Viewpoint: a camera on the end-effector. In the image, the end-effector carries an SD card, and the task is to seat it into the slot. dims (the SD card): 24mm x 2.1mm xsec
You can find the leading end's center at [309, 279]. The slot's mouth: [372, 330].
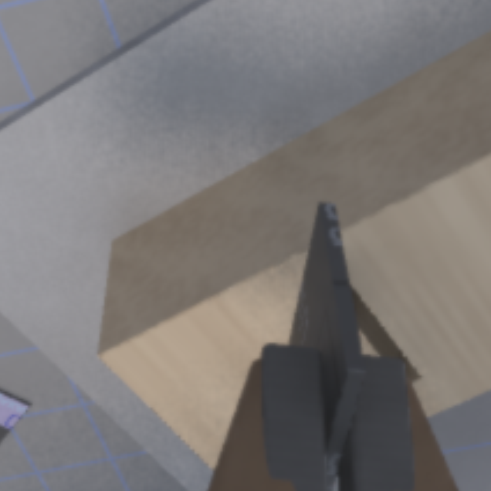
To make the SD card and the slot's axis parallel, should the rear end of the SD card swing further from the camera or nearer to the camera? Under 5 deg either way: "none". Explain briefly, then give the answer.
If it were straight, the SD card would be seen about 39° from end-on
It's seen about 37° from end-on
Its rear end leans 39 - 37 = 2° nearer to the camera, so its leading end points further from the camera
So: none
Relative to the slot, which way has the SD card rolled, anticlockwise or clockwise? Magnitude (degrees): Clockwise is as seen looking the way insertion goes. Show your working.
Across its leading end, its midline runs from [301, 278] to [317, 280]
Matched to the slot, that would run from [302, 283] to [316, 275]
So it's rolled about 42° clockwise
So: Clockwise, 42 deg
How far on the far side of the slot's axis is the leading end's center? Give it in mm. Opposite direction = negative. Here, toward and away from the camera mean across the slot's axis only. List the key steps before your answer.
Leading end at [309, 279], slot at [372, 330]
Gap along the axis ≈ 9.0 mm
Pushed straight in, it lands at [307, 237]
Its miss has a component of 98.3 px nearer to the camera
Scale that way ≈ 5.55 px/mm
Offset = 98.3 / 5.55 = 17.7 mm
So: -17.7
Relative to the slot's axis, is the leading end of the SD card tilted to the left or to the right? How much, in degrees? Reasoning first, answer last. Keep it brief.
Leading end at [309, 279]
30 mm back along its center line: [332, 439]
If it were straight, that would be at [318, 445]
The difference has a component of 14.7 px to the right
At about 8.82 px/mm, that's 14.7 / 8.82 = 1.7 mm
Its rear end leans asin(1.7 / 30) = 3° that way, so its leading end points to the left
So: Left, 3 deg
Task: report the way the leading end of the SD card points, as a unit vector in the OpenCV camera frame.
[-0.08, -0.69, 0.72]
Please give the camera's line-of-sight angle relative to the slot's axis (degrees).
41 deg
